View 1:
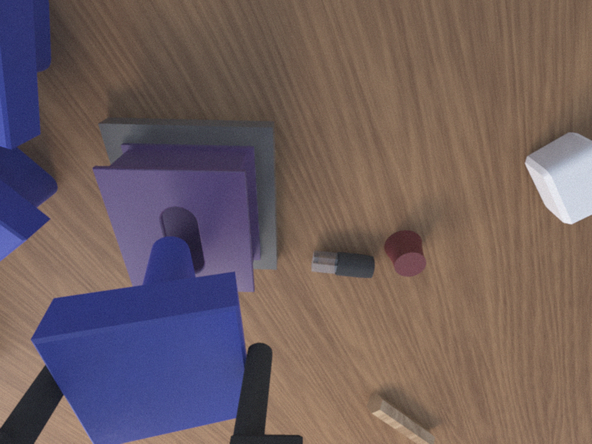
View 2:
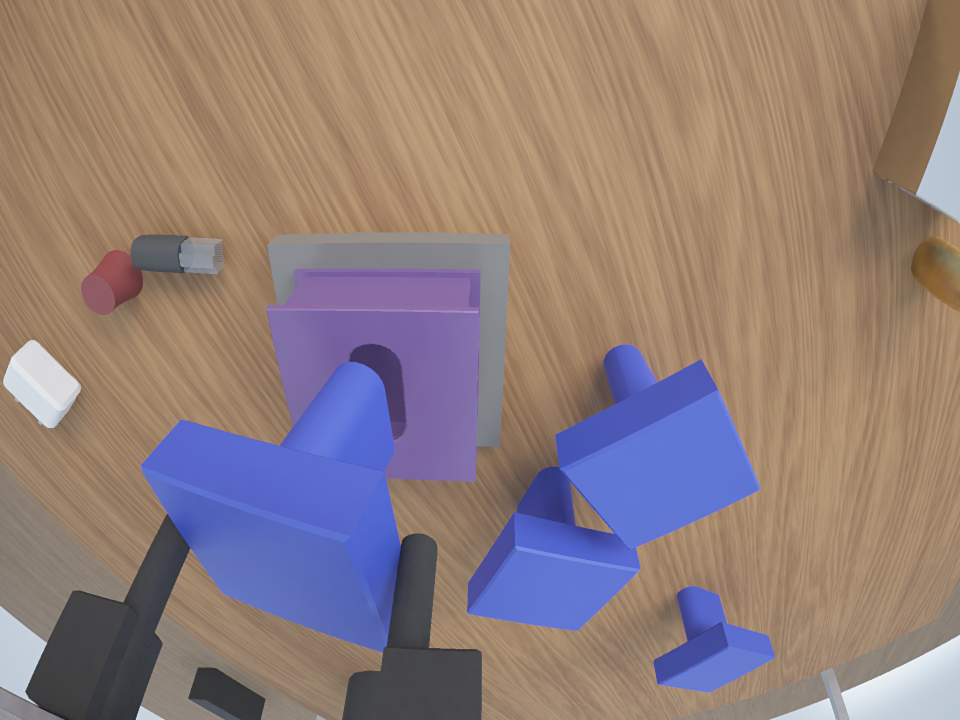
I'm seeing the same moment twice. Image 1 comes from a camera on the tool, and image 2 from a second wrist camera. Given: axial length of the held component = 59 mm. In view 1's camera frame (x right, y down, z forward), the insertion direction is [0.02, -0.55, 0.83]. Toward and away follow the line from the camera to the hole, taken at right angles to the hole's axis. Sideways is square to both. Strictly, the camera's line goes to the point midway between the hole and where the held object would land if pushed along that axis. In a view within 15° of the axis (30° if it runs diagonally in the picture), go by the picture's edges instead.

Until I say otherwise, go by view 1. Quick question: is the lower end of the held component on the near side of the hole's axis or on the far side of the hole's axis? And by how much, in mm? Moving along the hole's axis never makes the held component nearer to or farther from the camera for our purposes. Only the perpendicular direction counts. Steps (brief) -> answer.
View 1: leading end at [176, 272], hole at [183, 242]
View 2: leading end at [365, 414], hole at [377, 397]
Let g be the gap along the axis, d the offset away from view 1's camera, and s the offset to the right in view 1
s ≈ 2.9 mm
In view 1 it looks 13.5 mm out along the axis: 0.66 g + 0.75 d - 0.01 s = 13.5
In view 2 it looks 6.0 mm out along the axis: 0.63 g - 0.76 d - 0.15 s = 6.0
Solving: g = 15.5 mm, d = 4.4 mm
Answer: 4.4 mm to the far side
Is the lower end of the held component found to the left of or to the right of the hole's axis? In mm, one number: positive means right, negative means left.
2.9
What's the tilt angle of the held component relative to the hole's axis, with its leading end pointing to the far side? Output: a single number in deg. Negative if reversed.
9
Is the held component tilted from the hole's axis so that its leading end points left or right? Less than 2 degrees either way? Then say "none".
Left
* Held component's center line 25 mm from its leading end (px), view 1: [170, 310]
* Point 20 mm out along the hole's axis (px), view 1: [169, 269]
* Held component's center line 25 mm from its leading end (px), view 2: [328, 474]
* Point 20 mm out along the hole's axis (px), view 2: [366, 438]
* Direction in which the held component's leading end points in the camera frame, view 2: [0.26, -0.58, 0.78]
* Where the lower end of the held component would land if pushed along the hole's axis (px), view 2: [374, 384]
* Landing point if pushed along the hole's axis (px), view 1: [186, 251]
